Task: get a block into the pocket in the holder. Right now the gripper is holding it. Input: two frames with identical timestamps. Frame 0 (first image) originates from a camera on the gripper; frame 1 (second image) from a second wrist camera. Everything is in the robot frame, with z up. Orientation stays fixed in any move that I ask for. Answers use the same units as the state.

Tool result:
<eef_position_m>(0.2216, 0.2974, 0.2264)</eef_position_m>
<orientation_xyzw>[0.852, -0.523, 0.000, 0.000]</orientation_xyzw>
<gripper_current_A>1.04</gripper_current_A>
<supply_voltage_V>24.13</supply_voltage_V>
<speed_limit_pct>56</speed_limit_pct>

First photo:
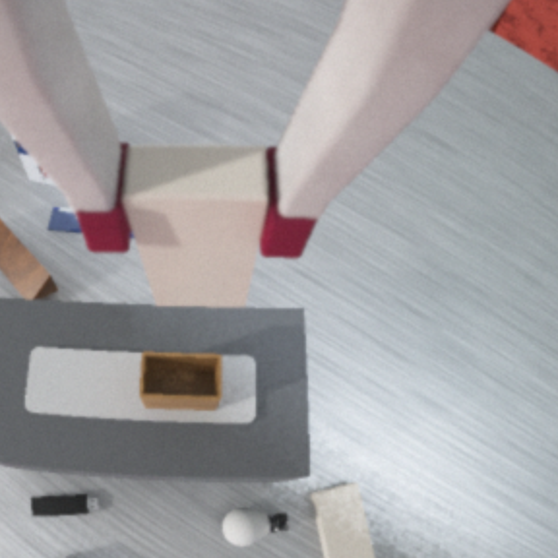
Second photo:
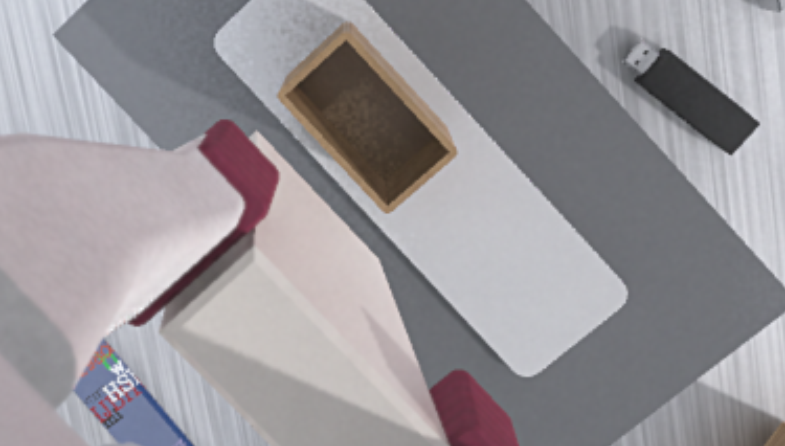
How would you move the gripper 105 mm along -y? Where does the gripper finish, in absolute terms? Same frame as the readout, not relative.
(0.2216, 0.1924, 0.2264)
